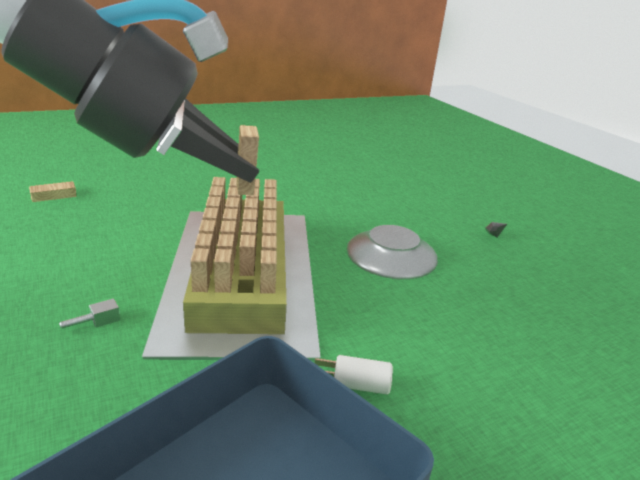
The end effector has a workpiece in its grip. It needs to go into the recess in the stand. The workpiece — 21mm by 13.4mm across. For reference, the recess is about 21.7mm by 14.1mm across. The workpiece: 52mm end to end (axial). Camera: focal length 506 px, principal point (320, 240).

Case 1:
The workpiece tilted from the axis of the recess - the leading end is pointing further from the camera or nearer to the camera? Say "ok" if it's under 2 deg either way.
further
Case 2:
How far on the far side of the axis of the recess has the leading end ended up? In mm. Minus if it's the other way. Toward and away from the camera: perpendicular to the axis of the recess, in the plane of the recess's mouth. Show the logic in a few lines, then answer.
Leading end at (245, 189), recess at (245, 286)
Gap along the axis ≈ 89.4 mm
Pushed straight in, it lands at (244, 278)
Its miss has a component of 7.9 px further from the camera
Scale that way ≈ 0.62 px/mm
Offset = 7.9 / 0.62 = 12.7 mm
Answer: 12.7
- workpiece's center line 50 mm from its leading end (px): (249, 133)
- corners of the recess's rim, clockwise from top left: (238, 279), (254, 279), (253, 293), (237, 292)
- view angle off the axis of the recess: 55 deg
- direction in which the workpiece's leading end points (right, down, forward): [-0.14, 0.83, 0.54]
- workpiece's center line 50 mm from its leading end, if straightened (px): (245, 131)
